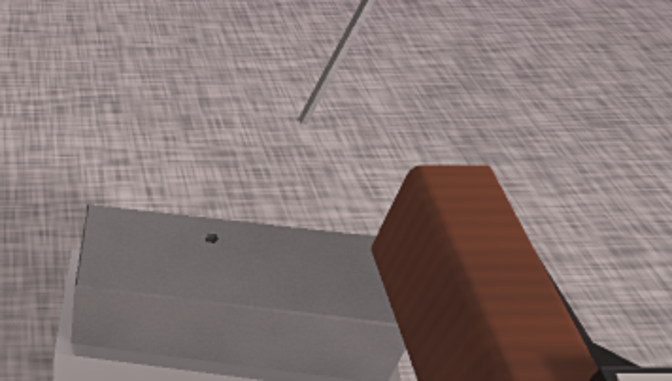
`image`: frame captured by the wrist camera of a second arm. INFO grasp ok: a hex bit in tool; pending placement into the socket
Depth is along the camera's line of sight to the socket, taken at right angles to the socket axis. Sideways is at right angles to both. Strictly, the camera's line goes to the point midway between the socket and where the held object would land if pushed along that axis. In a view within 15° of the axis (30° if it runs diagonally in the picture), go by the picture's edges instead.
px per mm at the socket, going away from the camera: 2.8
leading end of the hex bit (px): x=302, y=121
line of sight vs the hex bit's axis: 55 degrees

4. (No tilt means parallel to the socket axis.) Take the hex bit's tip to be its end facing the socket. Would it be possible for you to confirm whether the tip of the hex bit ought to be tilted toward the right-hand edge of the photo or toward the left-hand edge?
It ought to be tilted toward the right-hand edge.

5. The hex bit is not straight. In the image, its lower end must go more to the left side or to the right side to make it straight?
right

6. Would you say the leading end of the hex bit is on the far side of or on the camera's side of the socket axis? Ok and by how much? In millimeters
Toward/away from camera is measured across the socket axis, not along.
32.1 mm to the far side

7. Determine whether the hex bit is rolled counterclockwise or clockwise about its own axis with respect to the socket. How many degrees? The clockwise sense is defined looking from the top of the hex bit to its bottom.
Hard to tell from this view: somewhere between 26 degrees clockwise and 27 degrees counterclockwise. A closer look or another angle would help.
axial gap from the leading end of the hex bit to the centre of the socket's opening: 18.1 mm
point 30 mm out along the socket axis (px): x=232, y=144
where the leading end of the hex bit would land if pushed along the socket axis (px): x=287, y=173

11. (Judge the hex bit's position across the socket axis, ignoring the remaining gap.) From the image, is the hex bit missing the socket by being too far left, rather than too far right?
No

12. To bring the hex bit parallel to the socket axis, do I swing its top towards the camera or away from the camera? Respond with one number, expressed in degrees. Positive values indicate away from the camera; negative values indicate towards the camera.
1
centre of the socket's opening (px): x=211, y=237
